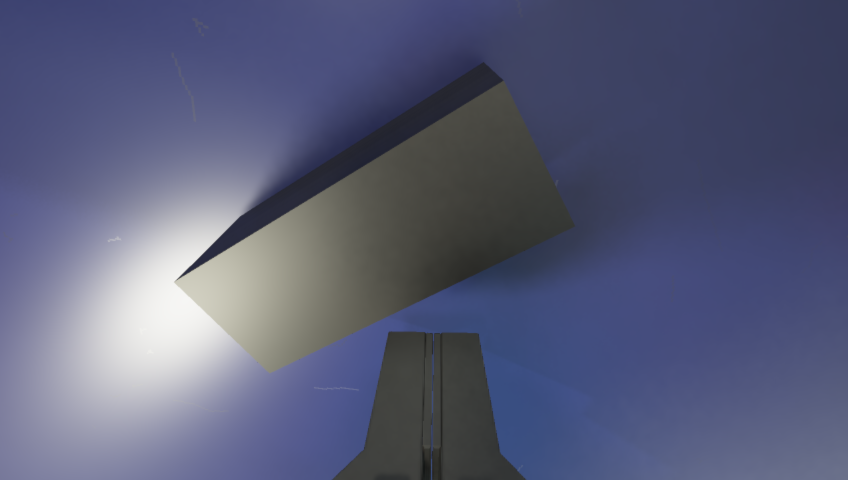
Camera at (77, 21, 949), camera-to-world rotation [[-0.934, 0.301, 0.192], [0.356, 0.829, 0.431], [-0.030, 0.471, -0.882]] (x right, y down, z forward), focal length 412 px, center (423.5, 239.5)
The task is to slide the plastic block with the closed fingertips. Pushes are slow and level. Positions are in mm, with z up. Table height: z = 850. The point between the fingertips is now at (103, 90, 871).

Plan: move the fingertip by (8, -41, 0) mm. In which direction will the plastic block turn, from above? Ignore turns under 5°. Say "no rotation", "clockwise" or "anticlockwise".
clockwise
